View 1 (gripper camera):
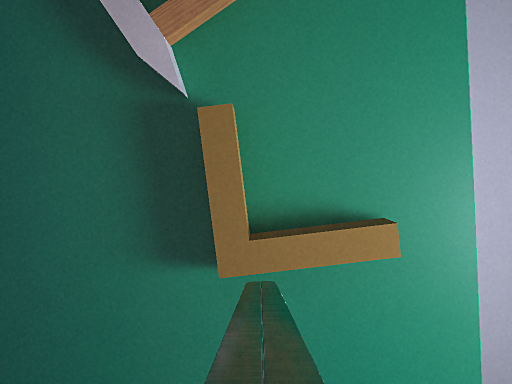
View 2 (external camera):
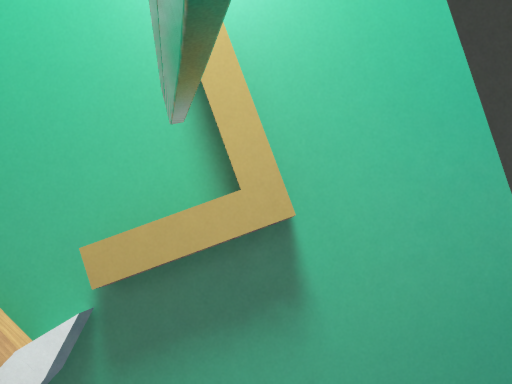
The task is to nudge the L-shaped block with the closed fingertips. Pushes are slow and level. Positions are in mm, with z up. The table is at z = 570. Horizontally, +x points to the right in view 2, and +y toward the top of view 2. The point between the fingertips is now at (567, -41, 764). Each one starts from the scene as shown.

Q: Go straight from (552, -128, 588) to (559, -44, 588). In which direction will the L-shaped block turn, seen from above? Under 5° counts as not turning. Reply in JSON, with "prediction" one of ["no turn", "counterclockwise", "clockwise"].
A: {"prediction": "no turn"}

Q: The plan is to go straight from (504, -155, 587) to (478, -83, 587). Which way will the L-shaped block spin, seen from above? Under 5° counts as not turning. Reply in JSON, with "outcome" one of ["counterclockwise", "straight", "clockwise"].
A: {"outcome": "clockwise"}

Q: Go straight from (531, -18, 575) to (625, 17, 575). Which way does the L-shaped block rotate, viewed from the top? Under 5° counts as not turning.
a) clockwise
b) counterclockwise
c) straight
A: a

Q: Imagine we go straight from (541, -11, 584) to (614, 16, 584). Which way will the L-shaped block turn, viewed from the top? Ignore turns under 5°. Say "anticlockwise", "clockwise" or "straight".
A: clockwise

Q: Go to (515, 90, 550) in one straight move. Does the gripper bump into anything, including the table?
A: Yes.

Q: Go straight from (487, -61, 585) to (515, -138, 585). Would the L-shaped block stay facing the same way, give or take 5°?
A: No.

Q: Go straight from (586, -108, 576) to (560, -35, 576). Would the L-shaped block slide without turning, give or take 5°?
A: Yes.

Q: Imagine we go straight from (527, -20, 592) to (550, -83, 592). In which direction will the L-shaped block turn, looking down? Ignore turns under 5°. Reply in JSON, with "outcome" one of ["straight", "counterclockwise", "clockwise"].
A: {"outcome": "counterclockwise"}

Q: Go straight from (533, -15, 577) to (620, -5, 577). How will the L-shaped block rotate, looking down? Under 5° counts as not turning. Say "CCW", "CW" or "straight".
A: CW

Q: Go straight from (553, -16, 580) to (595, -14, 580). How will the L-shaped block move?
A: It slides, and turns clockwise by about 10° (seen from above).
